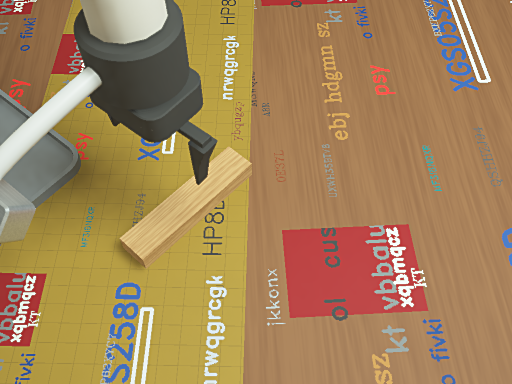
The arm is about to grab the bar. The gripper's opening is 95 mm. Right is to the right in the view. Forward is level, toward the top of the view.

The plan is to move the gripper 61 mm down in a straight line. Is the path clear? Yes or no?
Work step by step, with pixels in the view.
Path of the gripper's tip: [158, 150] to [168, 190]
Height above the table: 74 mm to 12 mm
Nothing is in the way.
Answer: Yes
